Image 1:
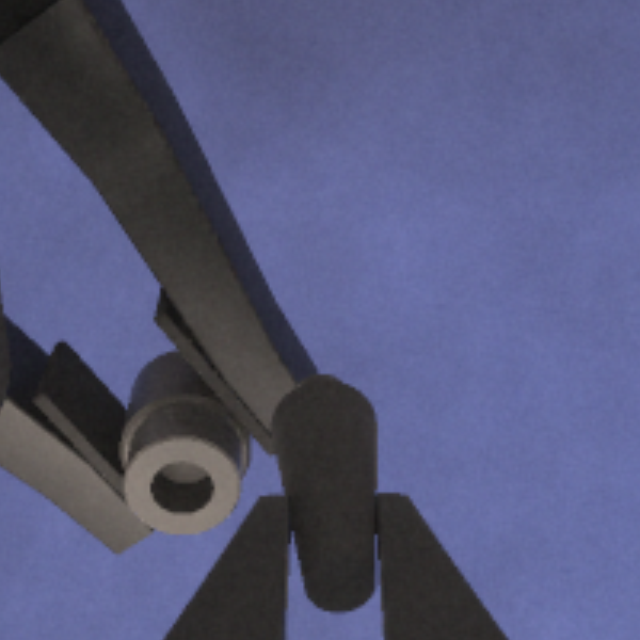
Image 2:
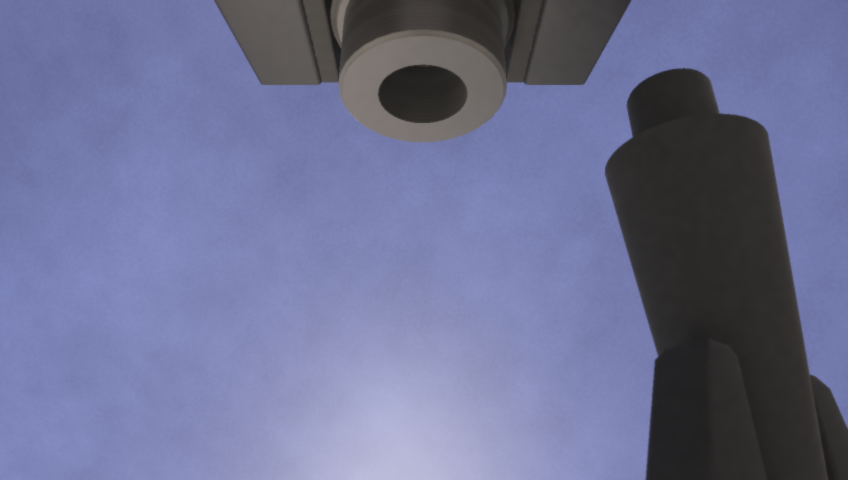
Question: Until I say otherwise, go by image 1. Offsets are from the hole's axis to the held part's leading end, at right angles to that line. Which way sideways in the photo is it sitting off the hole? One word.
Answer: right

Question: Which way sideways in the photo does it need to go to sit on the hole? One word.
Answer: left

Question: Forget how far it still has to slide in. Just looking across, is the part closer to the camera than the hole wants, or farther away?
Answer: closer

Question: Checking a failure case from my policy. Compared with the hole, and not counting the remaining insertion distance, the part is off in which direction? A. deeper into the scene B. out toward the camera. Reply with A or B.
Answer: B

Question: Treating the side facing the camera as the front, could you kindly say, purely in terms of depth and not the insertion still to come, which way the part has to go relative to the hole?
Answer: Toward the back
